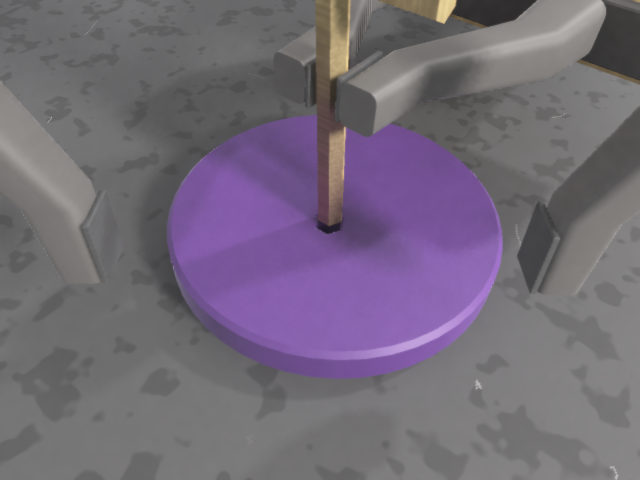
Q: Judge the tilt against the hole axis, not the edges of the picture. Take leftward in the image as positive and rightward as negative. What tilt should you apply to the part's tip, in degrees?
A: 1.8°
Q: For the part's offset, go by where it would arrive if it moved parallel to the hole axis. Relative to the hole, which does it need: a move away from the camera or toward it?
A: toward
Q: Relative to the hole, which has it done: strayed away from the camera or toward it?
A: away
